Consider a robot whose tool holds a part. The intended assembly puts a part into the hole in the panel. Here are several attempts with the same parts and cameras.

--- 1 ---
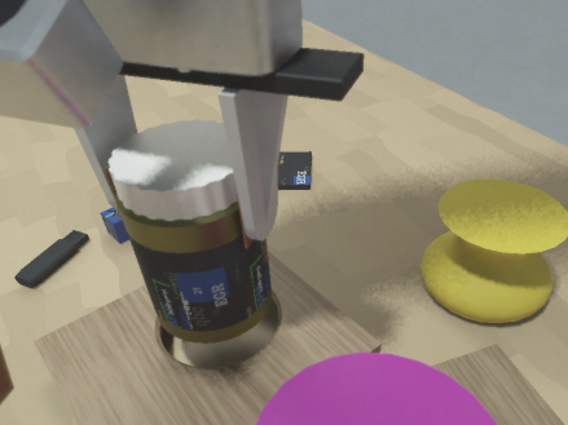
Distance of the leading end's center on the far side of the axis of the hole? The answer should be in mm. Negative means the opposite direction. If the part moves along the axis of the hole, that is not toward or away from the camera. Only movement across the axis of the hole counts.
0.0
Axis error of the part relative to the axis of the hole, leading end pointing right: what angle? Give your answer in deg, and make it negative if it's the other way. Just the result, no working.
0
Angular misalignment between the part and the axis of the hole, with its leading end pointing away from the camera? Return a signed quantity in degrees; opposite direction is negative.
0
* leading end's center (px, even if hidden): (215, 301)
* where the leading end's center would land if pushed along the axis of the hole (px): (218, 317)
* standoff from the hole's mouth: 11.5 mm

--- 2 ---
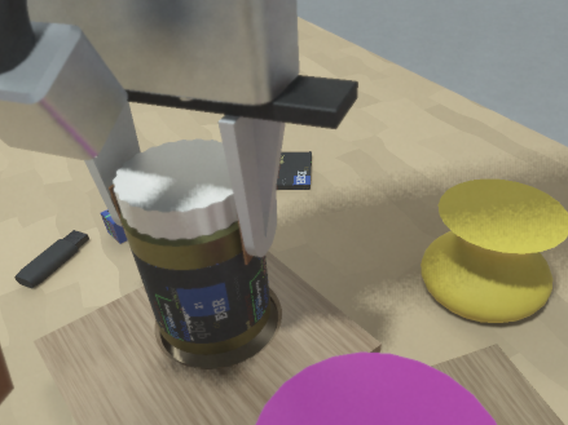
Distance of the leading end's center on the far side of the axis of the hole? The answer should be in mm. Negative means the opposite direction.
0.7
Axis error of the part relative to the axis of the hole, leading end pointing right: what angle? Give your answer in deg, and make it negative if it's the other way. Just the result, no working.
0
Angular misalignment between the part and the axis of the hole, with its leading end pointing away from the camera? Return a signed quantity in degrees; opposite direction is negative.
0
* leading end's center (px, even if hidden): (215, 312)
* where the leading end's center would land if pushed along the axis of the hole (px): (216, 316)
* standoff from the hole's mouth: 2.9 mm

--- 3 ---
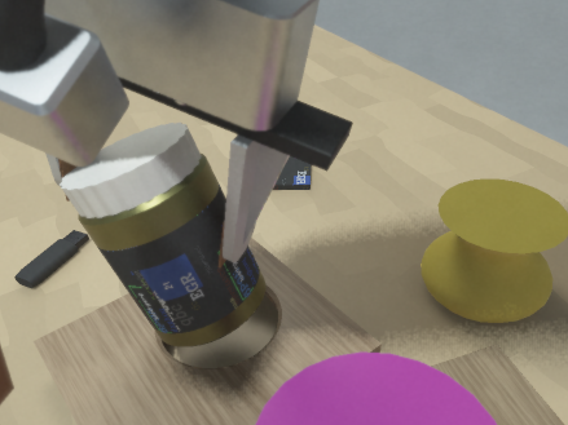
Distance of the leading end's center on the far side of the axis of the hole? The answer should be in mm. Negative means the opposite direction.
-4.8
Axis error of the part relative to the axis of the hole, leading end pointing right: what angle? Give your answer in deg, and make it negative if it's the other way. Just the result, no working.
14
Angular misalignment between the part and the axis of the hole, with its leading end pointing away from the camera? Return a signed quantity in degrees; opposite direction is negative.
-12
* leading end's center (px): (212, 306)
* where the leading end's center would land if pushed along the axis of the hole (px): (217, 324)
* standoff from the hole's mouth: 12.9 mm

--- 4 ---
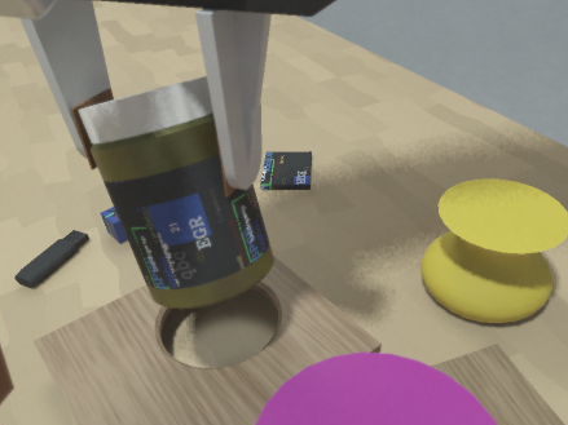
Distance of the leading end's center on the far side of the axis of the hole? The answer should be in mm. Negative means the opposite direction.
-7.8
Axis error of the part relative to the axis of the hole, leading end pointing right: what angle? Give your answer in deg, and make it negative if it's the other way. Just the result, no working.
6
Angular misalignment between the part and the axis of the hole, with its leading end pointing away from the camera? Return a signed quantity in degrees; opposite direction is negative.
-20
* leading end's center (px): (214, 278)
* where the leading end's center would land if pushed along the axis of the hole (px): (225, 327)
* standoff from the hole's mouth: 32.9 mm

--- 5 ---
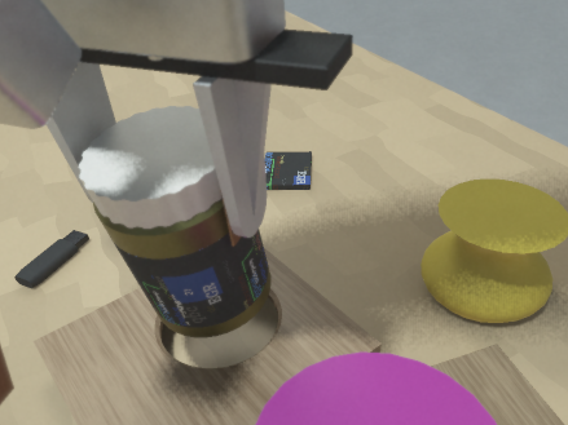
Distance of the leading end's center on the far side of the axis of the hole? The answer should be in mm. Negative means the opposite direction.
-1.0
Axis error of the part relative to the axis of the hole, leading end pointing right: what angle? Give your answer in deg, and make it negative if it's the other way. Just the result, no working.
6
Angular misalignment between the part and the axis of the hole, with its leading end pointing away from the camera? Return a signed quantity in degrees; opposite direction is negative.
6
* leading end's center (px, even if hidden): (213, 289)
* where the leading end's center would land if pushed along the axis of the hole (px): (220, 318)
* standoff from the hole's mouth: 20.1 mm

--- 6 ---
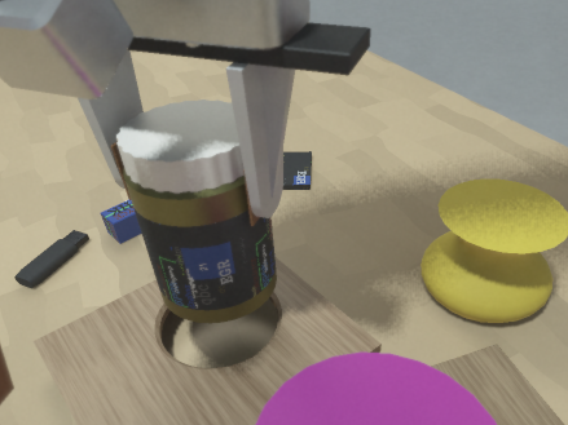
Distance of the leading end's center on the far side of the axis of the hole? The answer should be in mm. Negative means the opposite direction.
5.2
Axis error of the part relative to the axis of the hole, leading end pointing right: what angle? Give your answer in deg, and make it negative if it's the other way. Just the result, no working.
0
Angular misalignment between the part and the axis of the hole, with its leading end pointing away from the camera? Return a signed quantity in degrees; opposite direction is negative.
-2
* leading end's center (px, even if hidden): (220, 284)
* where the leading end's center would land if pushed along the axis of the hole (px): (225, 308)
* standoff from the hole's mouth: 16.9 mm

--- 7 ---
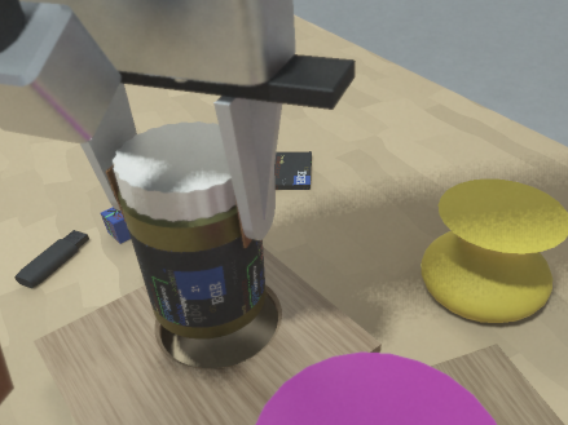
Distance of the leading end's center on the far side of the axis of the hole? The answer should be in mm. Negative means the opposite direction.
6.2
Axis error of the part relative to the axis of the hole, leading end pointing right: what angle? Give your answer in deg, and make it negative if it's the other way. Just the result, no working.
-2
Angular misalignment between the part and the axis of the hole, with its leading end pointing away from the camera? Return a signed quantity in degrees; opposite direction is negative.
1
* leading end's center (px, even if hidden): (210, 297)
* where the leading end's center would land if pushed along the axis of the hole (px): (212, 309)
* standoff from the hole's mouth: 8.4 mm

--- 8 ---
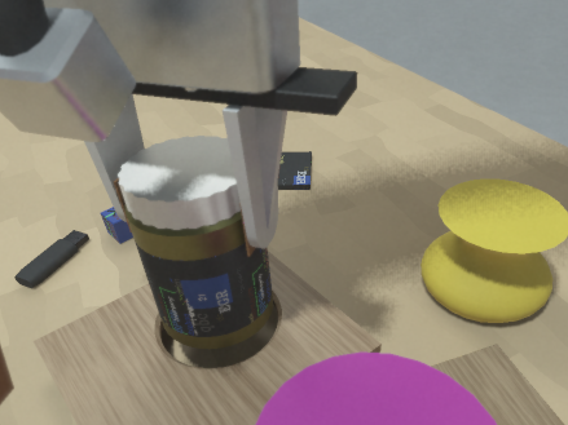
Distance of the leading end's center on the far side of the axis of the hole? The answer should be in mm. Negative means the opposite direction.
3.1
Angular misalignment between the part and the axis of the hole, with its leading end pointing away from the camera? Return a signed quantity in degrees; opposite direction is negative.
-2
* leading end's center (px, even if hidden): (218, 309)
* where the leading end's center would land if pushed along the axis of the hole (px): (219, 312)
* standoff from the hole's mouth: 2.5 mm
